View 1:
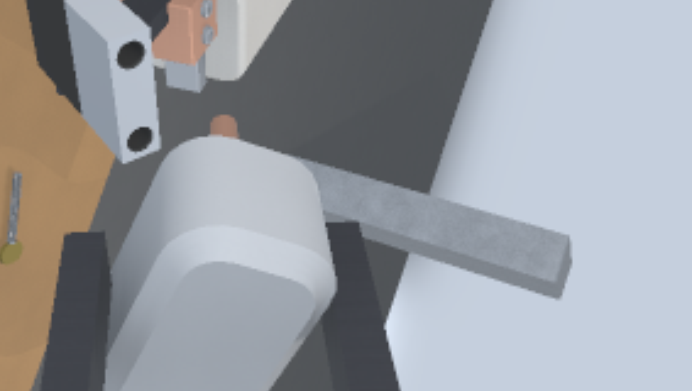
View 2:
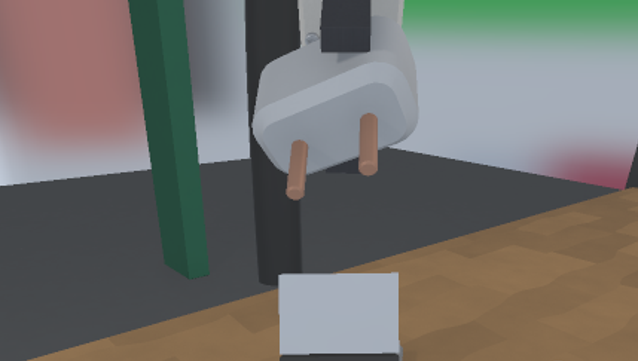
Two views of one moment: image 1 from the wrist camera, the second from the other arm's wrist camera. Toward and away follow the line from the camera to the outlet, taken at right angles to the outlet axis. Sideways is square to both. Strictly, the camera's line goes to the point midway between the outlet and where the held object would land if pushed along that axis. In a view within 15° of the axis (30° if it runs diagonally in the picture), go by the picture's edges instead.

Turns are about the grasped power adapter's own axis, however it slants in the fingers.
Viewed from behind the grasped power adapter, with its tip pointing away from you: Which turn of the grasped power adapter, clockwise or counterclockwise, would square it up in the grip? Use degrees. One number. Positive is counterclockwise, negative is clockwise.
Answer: 24.2
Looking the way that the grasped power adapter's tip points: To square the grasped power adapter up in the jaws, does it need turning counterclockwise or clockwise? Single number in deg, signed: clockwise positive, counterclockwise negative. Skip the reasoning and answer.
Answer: -24.2
